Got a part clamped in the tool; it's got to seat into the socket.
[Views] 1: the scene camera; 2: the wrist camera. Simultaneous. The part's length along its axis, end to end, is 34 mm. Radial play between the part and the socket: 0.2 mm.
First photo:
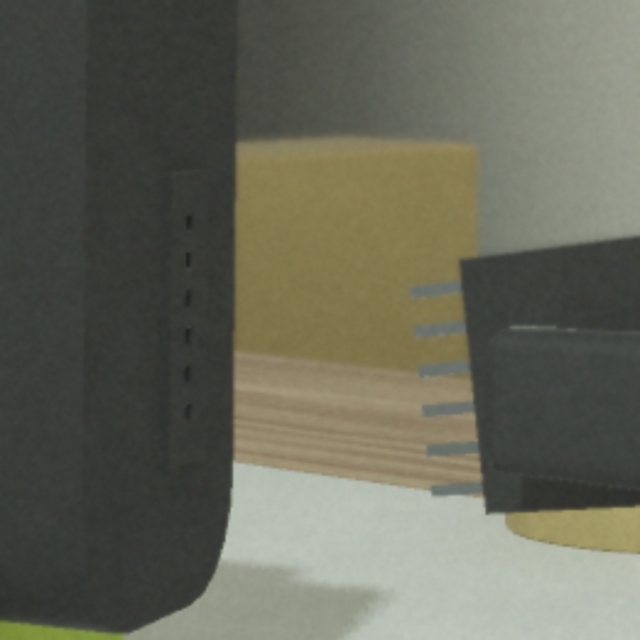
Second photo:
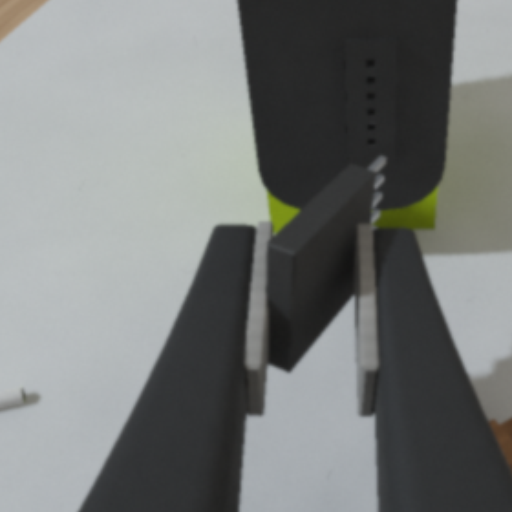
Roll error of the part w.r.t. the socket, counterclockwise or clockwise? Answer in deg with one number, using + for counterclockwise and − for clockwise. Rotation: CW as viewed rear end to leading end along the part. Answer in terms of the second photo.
-4
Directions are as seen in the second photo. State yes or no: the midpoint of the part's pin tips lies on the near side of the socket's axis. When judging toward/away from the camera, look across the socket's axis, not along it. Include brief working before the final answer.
The second photo: leading end at [378, 203], socket at [371, 104]
The first photo: leading end at [424, 391], socket at [189, 317]
Let g be the gap along the axis, d the offset away from the second photo's camera, and s the offset to the right in the second photo
s ≈ 0.1 mm
In the second photo it looks 16.8 mm out along the axis: 0.57 g + 0.82 d = 16.8
In the first photo it looks 21.0 mm out along the axis: 0.94 g + 0.06 d + 0.35 s = 21.0
Solving: g = 22.0 mm, d = 5.2 mm
So: No
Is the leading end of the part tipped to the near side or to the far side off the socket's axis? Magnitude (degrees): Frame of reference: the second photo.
Far side, 13 degrees
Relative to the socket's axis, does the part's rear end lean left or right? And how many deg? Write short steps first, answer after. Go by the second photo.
Leading end at [378, 203]
30 mm back along its center line: [290, 298]
If it were straight, that would be at [386, 339]
The difference has a component of 92.4 px left
At about 6.92 px/mm, that's 92.4 / 6.92 = 13.4 mm
Its rear end leans asin(13.4 / 30) = 27° that way, so its leading end points right
So: Left, 27 degrees
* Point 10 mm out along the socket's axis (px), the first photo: [293, 324]
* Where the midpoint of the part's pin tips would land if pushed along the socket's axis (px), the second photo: [373, 127]
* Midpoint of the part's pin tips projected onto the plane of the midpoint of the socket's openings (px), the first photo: [190, 374]
